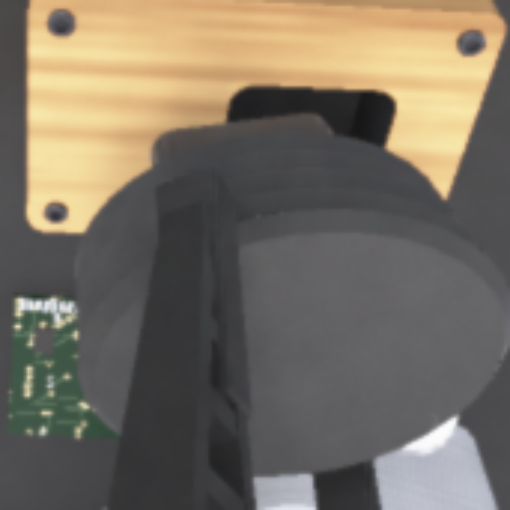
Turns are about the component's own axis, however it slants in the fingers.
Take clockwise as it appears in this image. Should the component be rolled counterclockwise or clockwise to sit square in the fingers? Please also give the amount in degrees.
Counterclockwise, 24°

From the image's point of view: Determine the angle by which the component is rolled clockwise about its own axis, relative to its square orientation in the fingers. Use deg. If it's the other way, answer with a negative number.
24

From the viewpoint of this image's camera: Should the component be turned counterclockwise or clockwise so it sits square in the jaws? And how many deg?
Counterclockwise, 24°

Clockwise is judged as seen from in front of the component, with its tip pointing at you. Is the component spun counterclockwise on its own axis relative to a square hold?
Yes
